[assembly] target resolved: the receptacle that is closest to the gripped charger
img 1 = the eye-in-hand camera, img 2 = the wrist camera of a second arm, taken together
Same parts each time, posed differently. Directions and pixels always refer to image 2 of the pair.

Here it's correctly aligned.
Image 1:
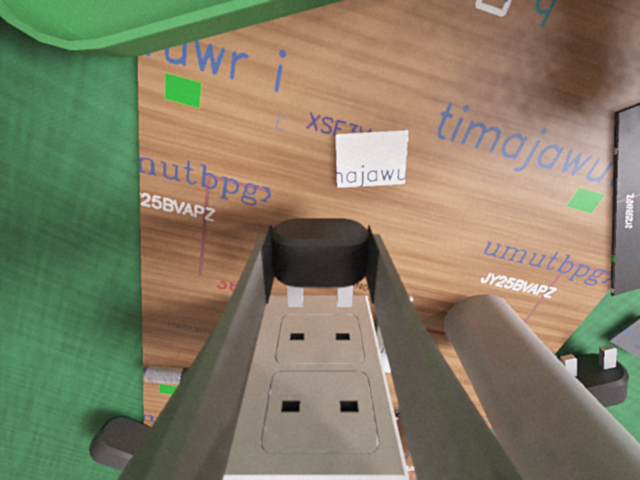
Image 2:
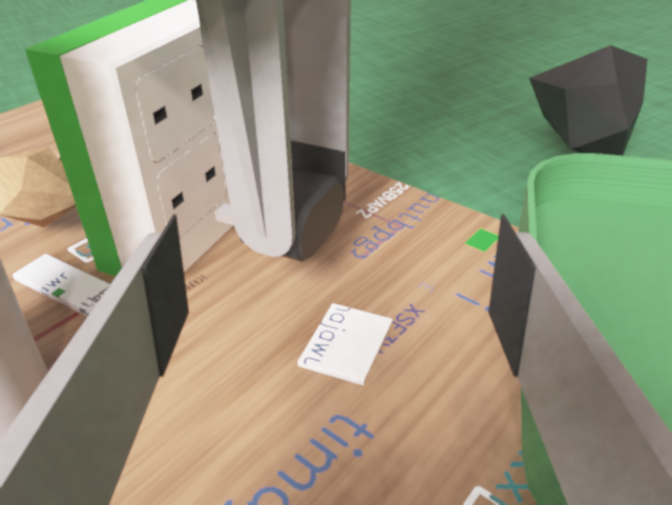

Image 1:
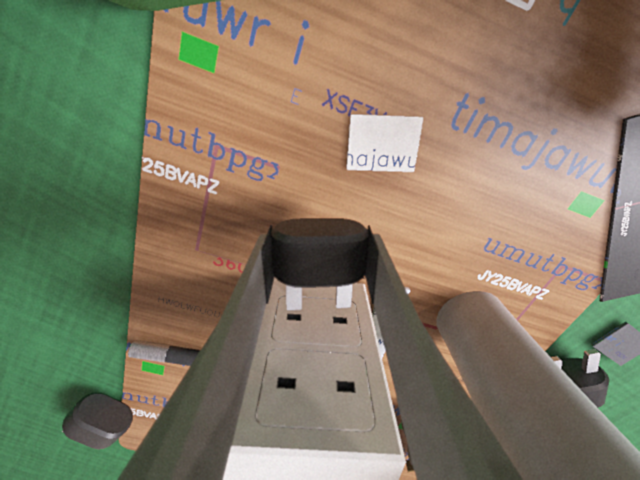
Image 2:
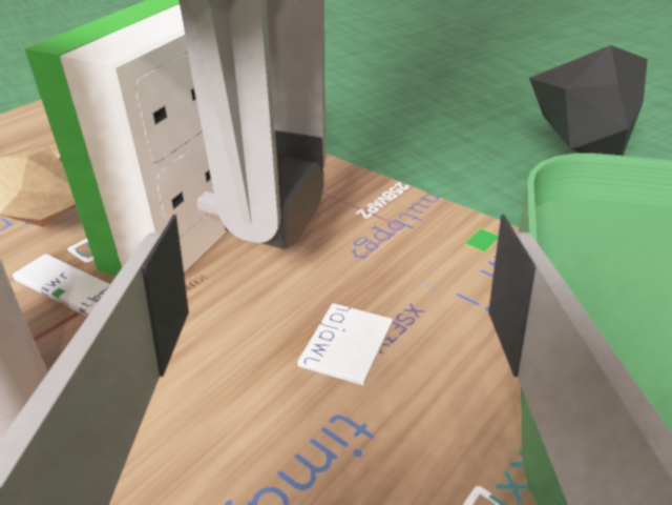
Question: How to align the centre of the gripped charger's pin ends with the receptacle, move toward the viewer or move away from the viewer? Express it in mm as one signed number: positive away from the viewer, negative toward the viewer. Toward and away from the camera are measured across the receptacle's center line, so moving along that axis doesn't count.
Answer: 2.2
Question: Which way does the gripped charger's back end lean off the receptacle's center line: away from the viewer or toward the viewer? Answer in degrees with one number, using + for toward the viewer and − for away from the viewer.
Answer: -5
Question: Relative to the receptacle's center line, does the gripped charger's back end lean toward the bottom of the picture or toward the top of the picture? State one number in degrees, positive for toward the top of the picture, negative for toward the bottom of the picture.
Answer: 0
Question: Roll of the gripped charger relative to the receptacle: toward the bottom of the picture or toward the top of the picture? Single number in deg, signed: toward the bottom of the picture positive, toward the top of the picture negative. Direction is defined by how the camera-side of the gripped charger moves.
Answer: 6
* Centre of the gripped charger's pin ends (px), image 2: (215, 183)
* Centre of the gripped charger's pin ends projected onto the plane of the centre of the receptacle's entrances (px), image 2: (193, 178)
